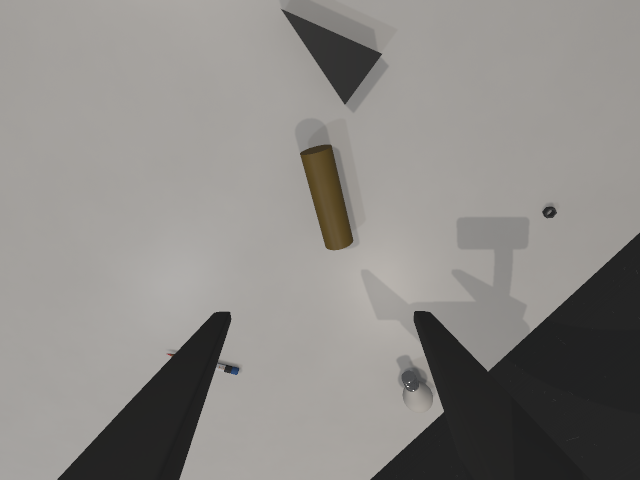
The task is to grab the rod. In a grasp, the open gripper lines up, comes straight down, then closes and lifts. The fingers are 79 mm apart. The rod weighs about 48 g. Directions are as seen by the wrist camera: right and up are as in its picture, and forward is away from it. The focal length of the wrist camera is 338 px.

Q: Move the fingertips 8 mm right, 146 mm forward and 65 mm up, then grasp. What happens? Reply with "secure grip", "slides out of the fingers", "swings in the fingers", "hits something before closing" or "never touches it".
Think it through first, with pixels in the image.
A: Open fingertips: [284, 202] and [376, 201]
Their height above the table: 24 mm
Way in: clear.
The fingers overlap it by 3 mm from their tips.
They meet a corner or a slope.
That's too steep for friction to hold.
Answer: slides out of the fingers

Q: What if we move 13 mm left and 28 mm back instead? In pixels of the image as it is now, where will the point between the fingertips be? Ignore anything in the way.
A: [284, 333]

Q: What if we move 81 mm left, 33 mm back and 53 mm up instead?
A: [81, 178]

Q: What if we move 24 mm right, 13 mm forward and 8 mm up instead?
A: [373, 293]

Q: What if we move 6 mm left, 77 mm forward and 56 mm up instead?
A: [311, 204]
